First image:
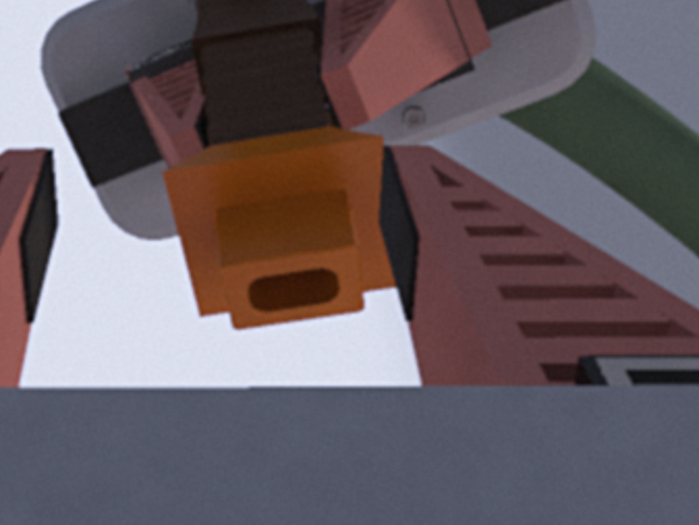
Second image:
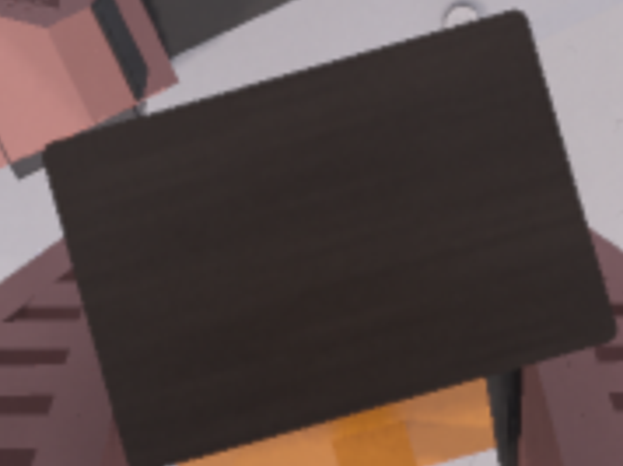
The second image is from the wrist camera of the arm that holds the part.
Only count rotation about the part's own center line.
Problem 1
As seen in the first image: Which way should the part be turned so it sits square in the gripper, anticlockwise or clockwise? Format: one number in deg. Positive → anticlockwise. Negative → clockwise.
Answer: 15
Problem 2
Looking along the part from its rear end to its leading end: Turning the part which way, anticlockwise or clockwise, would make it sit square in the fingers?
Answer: clockwise
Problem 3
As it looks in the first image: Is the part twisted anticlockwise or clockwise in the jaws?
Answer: clockwise
